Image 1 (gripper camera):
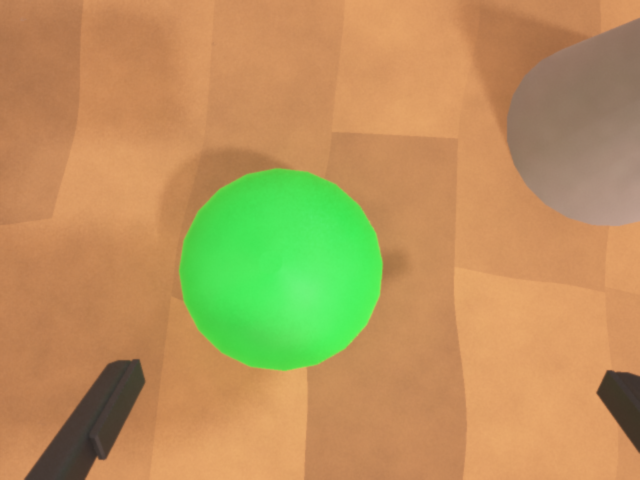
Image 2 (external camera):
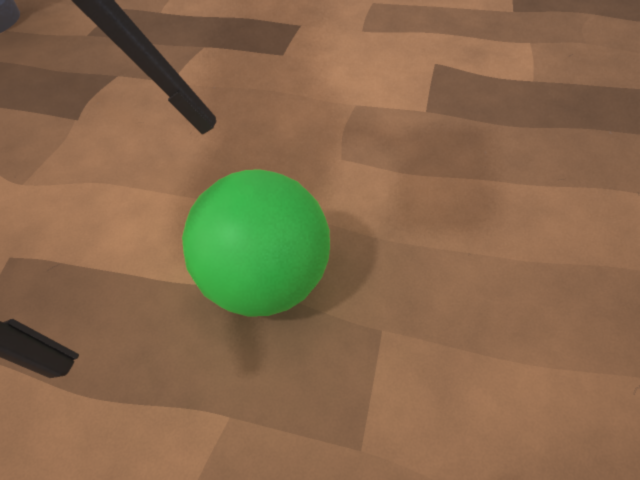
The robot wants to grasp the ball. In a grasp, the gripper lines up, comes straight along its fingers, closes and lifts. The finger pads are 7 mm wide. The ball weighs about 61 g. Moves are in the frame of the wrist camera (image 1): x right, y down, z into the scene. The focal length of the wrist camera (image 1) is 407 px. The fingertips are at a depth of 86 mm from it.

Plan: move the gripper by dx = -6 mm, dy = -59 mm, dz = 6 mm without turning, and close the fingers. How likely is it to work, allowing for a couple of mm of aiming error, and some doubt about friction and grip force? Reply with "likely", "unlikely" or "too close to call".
unlikely

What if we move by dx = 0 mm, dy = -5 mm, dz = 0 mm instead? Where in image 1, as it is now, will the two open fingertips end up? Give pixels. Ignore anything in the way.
[143, 346] and [600, 356]

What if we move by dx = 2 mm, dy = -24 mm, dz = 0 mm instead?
[152, 255] and [609, 264]

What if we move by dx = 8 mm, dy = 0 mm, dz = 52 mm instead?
[233, 320] and [516, 327]

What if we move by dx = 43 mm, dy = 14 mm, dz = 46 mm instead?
[338, 367] and [635, 374]
